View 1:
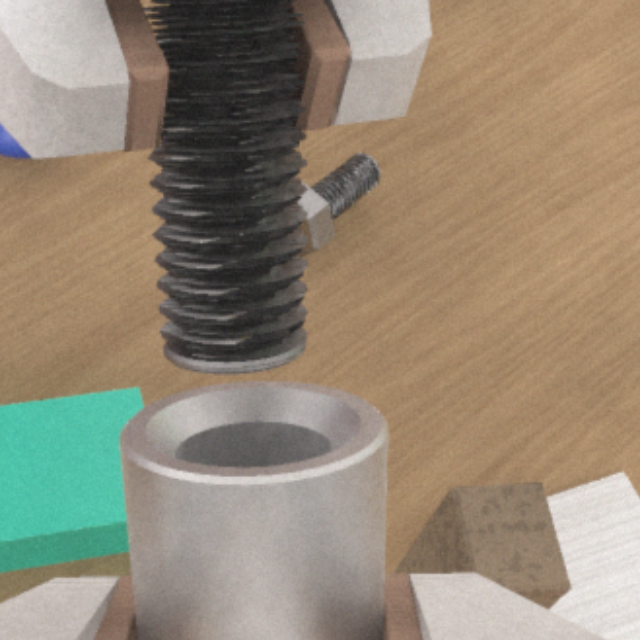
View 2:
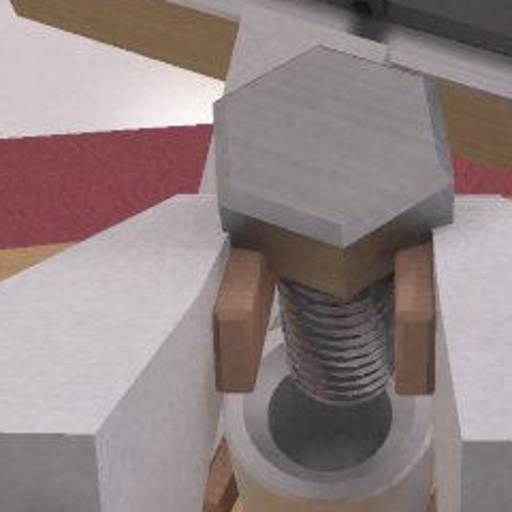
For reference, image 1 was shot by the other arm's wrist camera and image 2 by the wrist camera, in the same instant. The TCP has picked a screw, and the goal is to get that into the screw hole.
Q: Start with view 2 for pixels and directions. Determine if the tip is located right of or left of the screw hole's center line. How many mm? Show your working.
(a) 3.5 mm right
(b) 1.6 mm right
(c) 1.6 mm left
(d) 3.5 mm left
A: Tip at [344, 357], screw hole at [328, 403]
Gap along the axis ≈ 5.9 mm
Pushed straight in, it lands at [346, 391]
Its miss has a component of 18.3 px right
Scale that way ≈ 11.29 px/mm
Offset = 18.3 / 11.29 = 1.6 mm
Final answer: b
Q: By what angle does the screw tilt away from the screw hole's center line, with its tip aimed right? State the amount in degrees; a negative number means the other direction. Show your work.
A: Tip at [344, 357]
20 mm back along its center line: [335, 217]
If it were straight, that would be at [336, 219]
The difference has a component of 0.9 px left
At about 13.76 px/mm, that's 0.9 / 13.76 = 0.1 mm
Its back end leans asin(0.1 / 20) = 0° that way
Final answer: 0
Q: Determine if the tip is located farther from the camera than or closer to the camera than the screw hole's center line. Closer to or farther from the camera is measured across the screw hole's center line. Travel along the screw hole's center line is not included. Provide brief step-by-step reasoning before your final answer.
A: View 2: tip at [344, 357], screw hole at [328, 403]
View 1: tip at [234, 351], screw hole at [252, 424]
Let g be the gap along the axis, d the offset away from view 2's camera, and s the offset to the right in view 2
s ≈ 1.6 mm
In view 2 it looks 3.7 mm out along the axis: 0.47 g + 0.88 d - 0.01 s = 3.7
In view 1 it looks 4.9 mm out along the axis: 0.93 g - 0.33 d - 0.15 s = 4.9
Solving: g = 5.9 mm, d = 1.1 mm
Final answer: farther
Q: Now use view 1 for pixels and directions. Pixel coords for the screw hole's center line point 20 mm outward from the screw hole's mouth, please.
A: [241, 124]
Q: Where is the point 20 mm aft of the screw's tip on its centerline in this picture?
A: [222, 24]
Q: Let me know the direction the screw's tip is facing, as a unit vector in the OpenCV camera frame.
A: [0.05, 0.87, 0.49]
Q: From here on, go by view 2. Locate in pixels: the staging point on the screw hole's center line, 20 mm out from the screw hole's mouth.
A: [318, 278]
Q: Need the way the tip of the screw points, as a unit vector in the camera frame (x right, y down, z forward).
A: [0.06, 0.59, 0.81]
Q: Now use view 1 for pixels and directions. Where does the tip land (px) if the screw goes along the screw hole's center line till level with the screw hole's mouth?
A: [238, 433]
